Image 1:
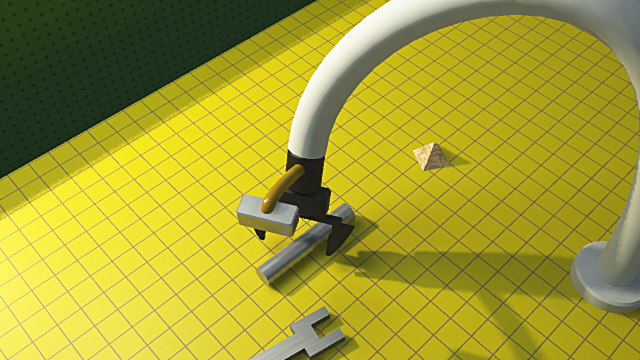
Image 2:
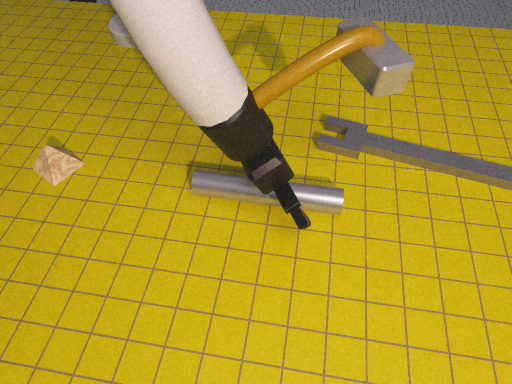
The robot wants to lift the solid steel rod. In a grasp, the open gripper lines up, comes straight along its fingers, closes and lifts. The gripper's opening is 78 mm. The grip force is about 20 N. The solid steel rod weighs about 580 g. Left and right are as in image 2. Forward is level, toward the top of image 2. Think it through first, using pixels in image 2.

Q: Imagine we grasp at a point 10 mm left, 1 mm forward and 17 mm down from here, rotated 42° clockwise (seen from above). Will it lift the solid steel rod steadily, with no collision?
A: Open fingertips: (262, 229) and (288, 168)
Their height above the table: 7 mm
Way in: clear.
The fingers overlap it by 21 mm from their tips.
Width at the pads: 26 mm
Once gripped, the pads press on it about 10° from head-on.
Weight: about 580 g
Center of mass: (266, 191)
The pads can hold that.
Answer: Yes.
